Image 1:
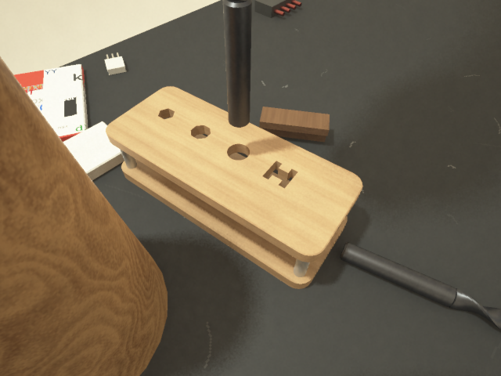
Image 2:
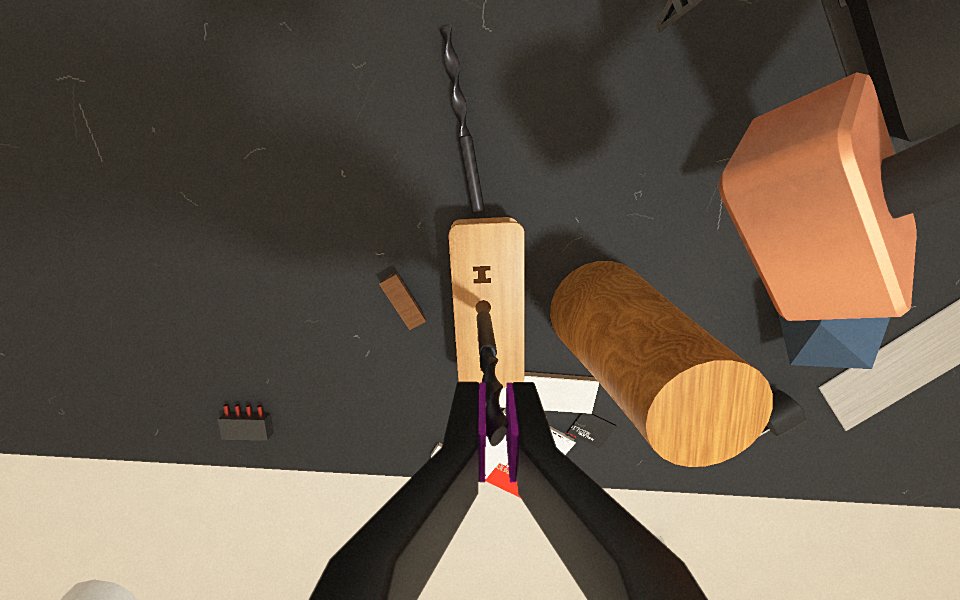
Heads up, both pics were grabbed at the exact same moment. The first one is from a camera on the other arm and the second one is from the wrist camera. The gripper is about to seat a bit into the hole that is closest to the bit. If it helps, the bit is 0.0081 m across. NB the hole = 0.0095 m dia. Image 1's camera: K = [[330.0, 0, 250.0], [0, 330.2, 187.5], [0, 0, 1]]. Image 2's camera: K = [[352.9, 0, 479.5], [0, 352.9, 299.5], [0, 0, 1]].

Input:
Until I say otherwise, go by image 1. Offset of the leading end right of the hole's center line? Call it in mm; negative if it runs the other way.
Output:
0.4
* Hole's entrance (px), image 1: [238, 151]
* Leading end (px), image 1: [239, 121]
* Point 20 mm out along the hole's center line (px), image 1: [237, 113]
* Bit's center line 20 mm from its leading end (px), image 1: [238, 75]
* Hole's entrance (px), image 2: [483, 307]
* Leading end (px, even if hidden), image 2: [483, 317]
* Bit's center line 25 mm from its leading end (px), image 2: [485, 335]
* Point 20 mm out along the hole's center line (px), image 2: [484, 320]
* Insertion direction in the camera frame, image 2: [-0.03, -0.32, 0.95]
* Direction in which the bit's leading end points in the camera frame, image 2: [-0.04, -0.32, 0.95]
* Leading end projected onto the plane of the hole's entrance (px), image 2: [482, 307]
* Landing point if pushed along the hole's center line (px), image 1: [239, 151]
